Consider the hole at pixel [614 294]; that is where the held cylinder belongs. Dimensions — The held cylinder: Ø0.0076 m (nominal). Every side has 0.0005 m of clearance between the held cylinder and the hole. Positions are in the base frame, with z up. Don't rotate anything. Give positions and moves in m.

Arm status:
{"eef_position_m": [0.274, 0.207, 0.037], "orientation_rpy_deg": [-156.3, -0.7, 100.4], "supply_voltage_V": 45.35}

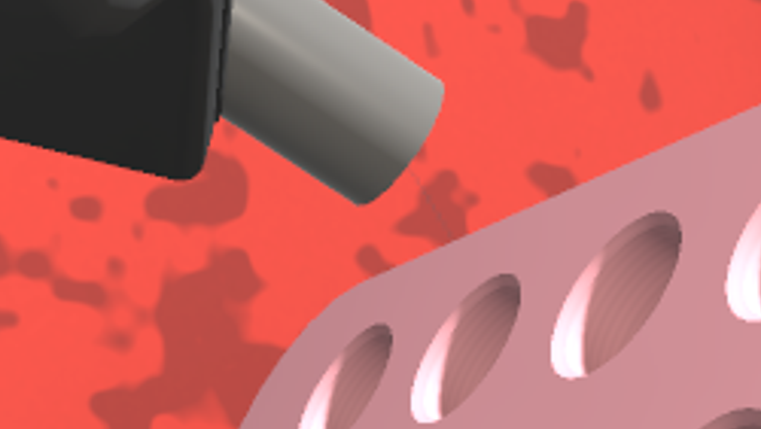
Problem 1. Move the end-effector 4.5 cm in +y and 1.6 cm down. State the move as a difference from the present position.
[0.000, 0.045, -0.016]
